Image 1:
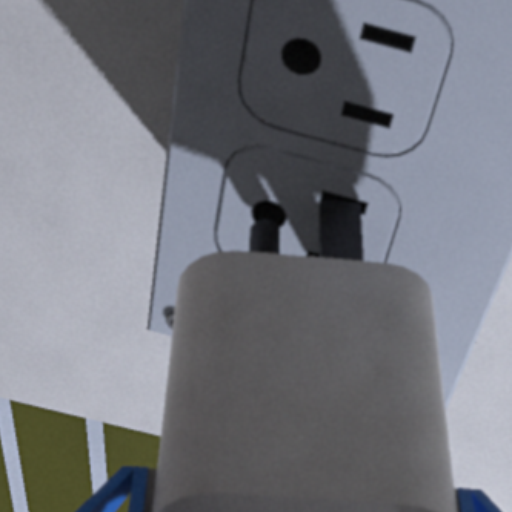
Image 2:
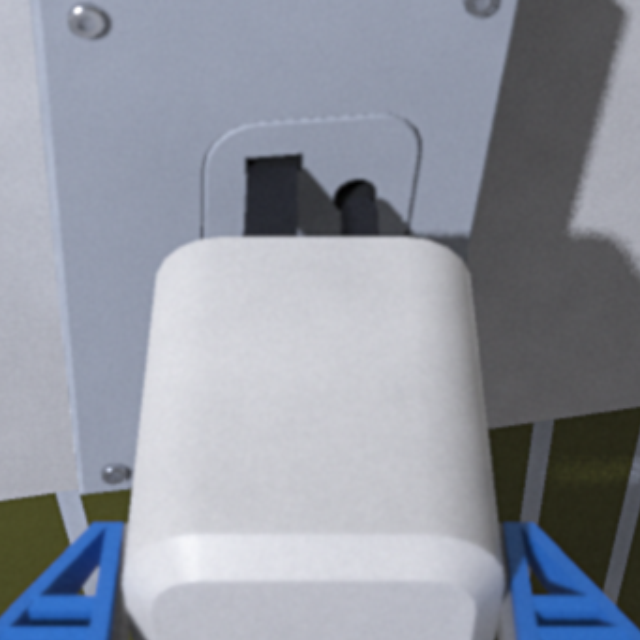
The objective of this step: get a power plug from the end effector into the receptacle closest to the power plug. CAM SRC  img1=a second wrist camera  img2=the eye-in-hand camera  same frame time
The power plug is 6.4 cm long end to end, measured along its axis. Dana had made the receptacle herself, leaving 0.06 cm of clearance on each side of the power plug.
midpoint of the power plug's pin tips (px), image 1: (302, 232)
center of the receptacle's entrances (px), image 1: (304, 224)
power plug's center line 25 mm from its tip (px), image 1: (302, 346)
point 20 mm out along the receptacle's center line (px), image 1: (277, 308)
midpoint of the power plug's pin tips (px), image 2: (313, 208)
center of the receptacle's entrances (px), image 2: (310, 200)
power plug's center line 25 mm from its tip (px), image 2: (313, 349)
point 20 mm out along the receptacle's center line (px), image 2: (343, 308)
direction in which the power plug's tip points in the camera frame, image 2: [0.00, -0.74, 0.67]
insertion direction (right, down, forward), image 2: [-0.20, -0.73, 0.65]
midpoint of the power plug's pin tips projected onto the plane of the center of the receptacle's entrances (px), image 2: (310, 199)
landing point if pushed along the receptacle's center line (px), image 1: (304, 225)
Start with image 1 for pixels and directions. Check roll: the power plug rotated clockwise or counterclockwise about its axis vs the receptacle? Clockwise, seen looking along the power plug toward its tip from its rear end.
counterclockwise
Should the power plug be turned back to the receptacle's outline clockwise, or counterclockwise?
clockwise
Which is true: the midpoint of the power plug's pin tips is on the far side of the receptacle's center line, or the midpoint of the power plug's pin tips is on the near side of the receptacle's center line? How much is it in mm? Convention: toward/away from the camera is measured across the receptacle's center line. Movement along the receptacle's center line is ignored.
0.0 mm
